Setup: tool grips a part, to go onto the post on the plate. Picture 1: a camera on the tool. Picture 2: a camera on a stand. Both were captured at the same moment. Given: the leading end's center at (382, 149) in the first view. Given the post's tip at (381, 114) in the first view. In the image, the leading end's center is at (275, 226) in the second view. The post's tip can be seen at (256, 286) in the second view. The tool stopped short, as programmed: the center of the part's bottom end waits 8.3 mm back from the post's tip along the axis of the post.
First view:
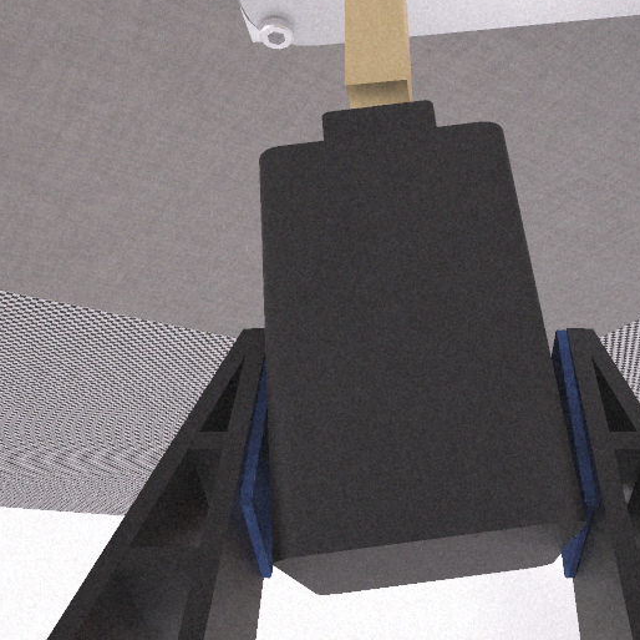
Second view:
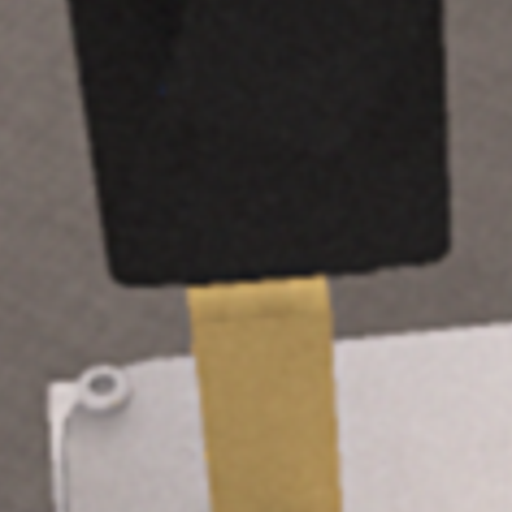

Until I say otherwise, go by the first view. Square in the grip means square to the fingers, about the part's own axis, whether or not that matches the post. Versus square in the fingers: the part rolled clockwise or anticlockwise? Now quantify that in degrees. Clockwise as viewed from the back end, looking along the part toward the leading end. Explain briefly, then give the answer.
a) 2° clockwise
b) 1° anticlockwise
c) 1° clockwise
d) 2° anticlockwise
Across its leading end, its midline runs from (330, 156) to (434, 143)
Square in the fingers, that would run from (330, 155) to (434, 144)
So it's rolled about 2° anticlockwise
Final answer: d
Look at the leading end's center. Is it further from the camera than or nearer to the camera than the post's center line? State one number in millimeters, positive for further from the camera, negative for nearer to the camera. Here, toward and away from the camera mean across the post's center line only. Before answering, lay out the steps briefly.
The first view: leading end at (382, 149), post at (381, 114)
The second view: leading end at (275, 226), post at (256, 286)
Let g be the gap along the axis, d the offset away from the first view's camera, and s the offset to the right in the first view
s ≈ -0.1 mm
In the first view it looks 4.9 mm out along the axis: 0.77 g + 0.63 d = 4.9
In the second view it looks 2.4 mm across the axis (right is positive): -1.0 d - 0.05 s = 2.4
Solving: g = 8.3 mm, d = -2.4 mm
Final answer: -2.4
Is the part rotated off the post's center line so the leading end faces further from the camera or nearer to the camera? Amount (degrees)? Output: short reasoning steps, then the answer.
If it were straight, the part would be seen about 53° from end-on
It's seen about 54° from end-on
Its back end leans 54 - 53 = 1° further from the camera, so its leading end points nearer to the camera
Final answer: 1° nearer
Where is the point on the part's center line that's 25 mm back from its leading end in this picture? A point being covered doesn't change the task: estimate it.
(402, 310)
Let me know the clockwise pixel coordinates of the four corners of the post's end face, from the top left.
(345, 85), (406, 79), (415, 140), (359, 145)
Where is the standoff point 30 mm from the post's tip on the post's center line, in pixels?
(388, 295)
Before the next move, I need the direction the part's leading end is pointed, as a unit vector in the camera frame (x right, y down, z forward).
[-0.12, -0.88, 0.47]
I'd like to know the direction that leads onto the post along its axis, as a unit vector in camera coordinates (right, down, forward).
[-0.05, -0.88, 0.48]
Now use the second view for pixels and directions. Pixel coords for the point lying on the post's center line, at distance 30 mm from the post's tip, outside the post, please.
(238, 64)
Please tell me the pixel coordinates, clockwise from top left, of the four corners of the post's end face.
(184, 263), (319, 249), (330, 311), (192, 325)
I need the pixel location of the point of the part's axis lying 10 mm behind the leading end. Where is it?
(269, 158)
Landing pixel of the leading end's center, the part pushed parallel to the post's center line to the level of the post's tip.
(280, 285)
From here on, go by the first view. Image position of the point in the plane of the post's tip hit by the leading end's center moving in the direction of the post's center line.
(381, 103)
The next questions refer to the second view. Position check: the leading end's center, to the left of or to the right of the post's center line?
Right
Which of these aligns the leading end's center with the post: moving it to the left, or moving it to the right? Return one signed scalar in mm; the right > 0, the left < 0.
-2.4
